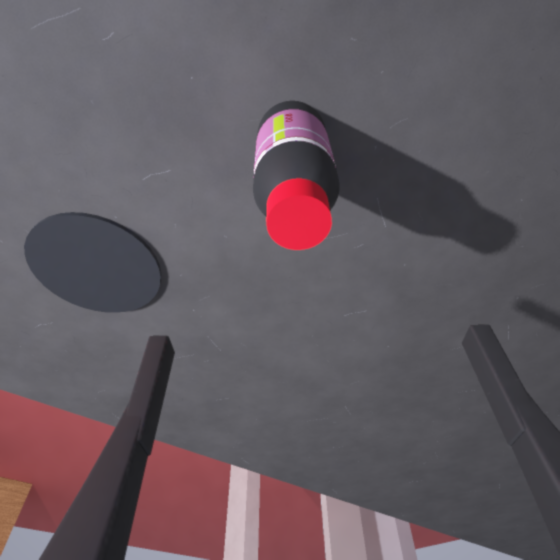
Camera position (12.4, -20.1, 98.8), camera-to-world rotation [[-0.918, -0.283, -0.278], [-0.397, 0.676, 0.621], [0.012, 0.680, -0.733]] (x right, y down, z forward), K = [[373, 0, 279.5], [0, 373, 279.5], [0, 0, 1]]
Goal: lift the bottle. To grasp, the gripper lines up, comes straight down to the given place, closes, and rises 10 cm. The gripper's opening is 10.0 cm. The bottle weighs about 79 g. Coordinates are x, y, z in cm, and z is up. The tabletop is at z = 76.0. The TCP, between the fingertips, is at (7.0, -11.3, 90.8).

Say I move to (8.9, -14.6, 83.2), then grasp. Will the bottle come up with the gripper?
No.

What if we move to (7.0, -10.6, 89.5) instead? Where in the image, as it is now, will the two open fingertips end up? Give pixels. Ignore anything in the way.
(175, 324) and (439, 315)

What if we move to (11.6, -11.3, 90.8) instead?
(24, 309) and (347, 297)

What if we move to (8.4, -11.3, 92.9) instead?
(110, 391) and (455, 380)

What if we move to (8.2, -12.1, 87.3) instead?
(164, 251) and (421, 241)

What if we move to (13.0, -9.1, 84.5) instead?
(61, 229) and (278, 221)

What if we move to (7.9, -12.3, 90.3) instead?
(156, 306) and (458, 295)

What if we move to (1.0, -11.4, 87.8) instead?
(321, 320) and (547, 312)

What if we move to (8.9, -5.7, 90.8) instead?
(99, 408) and (336, 400)
